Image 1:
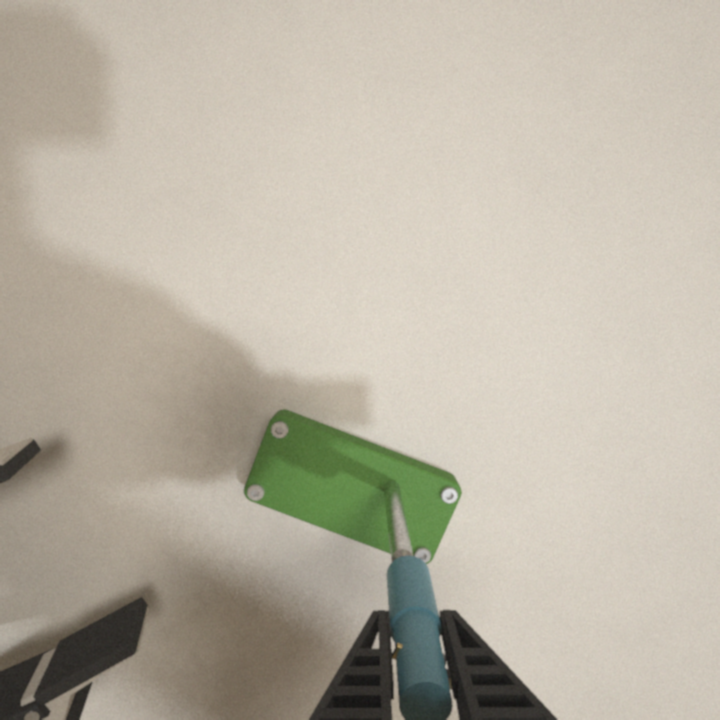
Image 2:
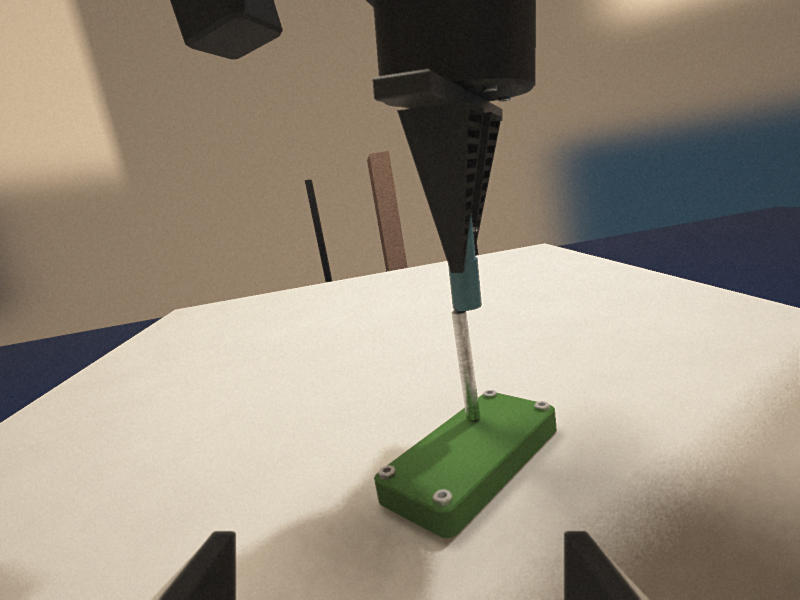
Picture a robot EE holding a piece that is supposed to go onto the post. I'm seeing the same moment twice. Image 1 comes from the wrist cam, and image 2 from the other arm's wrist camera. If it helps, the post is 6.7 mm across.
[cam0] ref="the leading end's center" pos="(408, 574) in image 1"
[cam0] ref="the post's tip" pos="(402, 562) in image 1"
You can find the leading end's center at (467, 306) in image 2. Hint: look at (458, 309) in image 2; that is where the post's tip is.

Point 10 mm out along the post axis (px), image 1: (406, 583)
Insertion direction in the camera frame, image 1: [0.01, -0.13, 0.99]
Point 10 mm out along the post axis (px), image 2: (455, 287)
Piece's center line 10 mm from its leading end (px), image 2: (465, 284)
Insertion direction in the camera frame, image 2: [0.16, 0.96, 0.24]
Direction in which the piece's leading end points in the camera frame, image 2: [0.13, 0.96, 0.26]
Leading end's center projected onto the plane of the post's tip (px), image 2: (467, 307)
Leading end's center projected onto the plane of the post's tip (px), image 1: (408, 573)

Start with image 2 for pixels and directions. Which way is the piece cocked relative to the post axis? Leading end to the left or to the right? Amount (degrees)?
2 degrees left

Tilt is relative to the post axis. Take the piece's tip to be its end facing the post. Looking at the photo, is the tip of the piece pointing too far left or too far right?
It's pointing too far left.

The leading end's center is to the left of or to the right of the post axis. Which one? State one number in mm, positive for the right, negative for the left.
4.0

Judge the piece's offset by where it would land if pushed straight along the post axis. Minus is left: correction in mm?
-4.0 mm

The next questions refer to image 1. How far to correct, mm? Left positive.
1.0 mm

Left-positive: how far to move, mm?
1.0 mm

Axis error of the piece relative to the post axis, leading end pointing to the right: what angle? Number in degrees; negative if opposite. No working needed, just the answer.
1
